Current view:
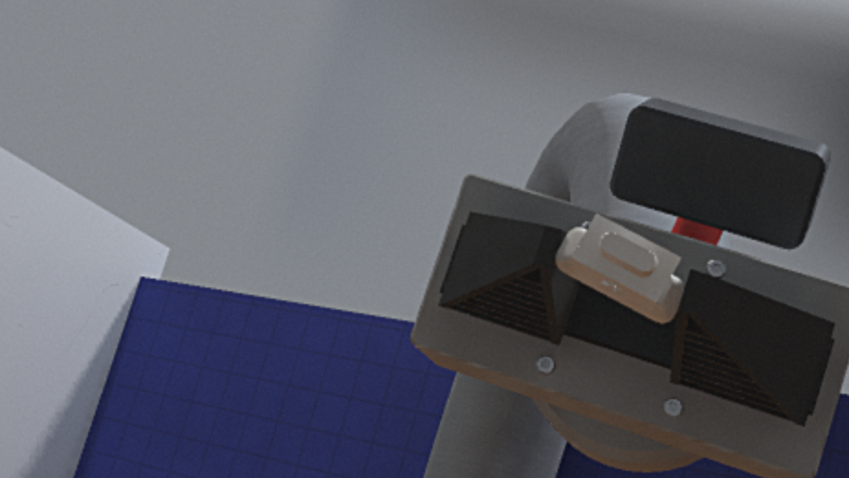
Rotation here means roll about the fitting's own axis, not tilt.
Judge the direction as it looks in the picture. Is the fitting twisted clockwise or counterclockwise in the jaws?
clockwise
